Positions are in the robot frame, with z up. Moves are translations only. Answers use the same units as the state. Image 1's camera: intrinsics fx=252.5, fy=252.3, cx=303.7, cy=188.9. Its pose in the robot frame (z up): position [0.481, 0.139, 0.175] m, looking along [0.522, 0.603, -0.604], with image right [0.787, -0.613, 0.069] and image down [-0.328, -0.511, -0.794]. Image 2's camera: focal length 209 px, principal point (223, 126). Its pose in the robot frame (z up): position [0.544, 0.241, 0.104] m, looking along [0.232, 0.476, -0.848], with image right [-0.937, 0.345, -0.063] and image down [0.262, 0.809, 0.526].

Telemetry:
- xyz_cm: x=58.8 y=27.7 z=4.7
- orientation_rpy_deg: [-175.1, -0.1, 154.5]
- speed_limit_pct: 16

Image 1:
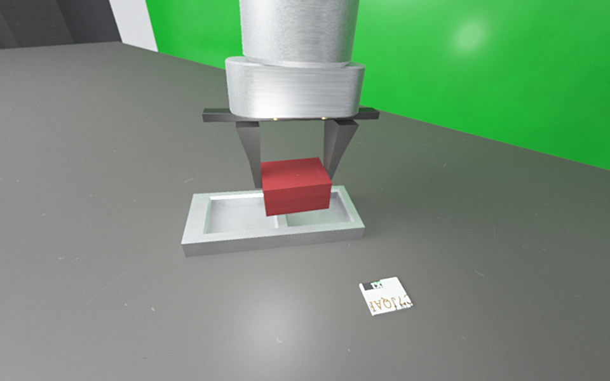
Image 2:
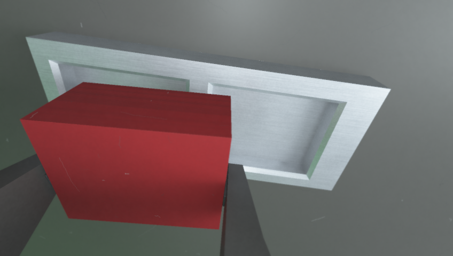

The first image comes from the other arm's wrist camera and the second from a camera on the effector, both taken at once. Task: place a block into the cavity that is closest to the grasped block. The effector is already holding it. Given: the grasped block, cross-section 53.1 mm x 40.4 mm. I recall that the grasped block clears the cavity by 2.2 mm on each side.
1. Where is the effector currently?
x=58.8 y=27.7 z=4.7
